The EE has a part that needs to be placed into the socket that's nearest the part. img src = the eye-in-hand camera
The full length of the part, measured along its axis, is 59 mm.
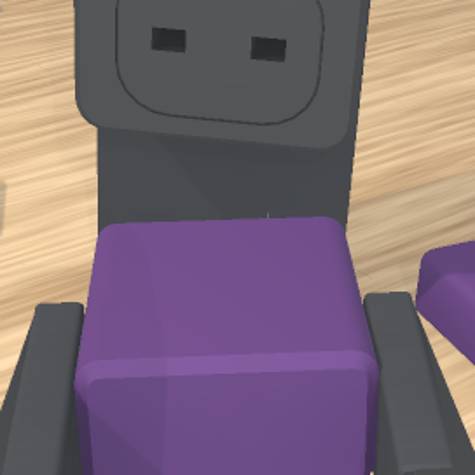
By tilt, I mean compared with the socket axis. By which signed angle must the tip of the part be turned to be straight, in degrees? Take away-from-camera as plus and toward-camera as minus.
-4.8°
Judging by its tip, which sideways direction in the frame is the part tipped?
Left
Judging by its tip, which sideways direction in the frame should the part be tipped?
Right
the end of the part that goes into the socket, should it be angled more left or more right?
right
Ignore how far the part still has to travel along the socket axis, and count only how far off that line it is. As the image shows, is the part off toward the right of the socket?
Yes
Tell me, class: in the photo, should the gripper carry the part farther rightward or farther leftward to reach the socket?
It should carry it farther leftward.
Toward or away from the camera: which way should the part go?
Toward the camera
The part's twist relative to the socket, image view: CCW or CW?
CCW
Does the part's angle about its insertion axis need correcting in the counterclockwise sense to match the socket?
No.
